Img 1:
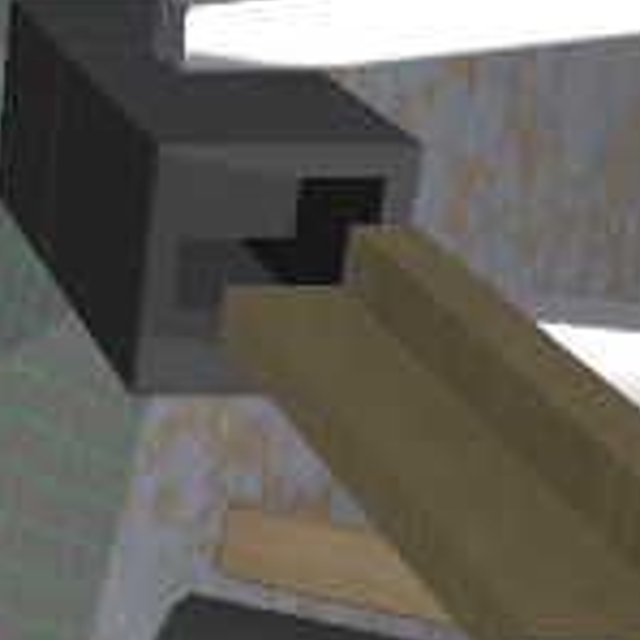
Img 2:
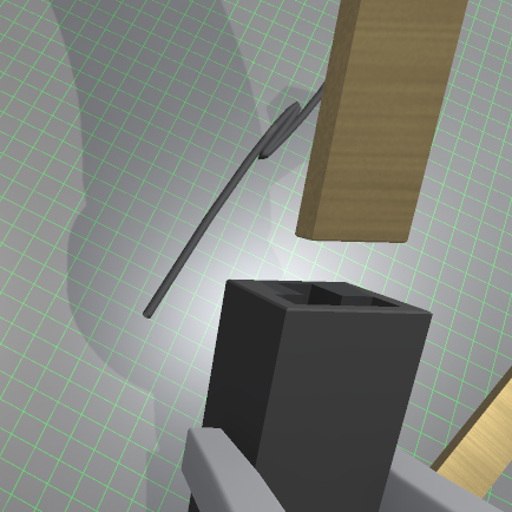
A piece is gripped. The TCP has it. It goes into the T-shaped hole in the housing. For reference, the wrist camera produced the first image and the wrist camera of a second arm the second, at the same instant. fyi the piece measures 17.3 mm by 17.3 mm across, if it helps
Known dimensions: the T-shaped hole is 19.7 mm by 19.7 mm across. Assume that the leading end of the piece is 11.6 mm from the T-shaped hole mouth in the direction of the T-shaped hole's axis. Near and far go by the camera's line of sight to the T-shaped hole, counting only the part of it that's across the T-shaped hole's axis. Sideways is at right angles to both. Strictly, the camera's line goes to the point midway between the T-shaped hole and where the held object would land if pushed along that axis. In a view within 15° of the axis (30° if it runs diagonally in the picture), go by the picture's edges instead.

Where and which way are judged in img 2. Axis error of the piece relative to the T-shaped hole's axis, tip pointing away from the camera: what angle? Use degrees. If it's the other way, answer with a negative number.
0.0
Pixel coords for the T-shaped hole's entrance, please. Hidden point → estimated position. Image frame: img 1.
[274, 273]
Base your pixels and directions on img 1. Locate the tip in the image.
[310, 309]
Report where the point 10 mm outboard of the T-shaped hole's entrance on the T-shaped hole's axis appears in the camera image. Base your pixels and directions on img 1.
[305, 304]
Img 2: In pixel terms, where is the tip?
[332, 235]
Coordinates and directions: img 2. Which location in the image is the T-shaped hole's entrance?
[319, 293]
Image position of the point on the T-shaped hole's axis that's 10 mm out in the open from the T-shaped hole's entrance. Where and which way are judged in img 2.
[330, 243]
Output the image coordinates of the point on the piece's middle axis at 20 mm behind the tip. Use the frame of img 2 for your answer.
[355, 126]
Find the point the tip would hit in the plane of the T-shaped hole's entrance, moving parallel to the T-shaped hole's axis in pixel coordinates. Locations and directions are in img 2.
[319, 293]
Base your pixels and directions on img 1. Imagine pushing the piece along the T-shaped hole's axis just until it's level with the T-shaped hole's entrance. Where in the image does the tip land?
[274, 273]
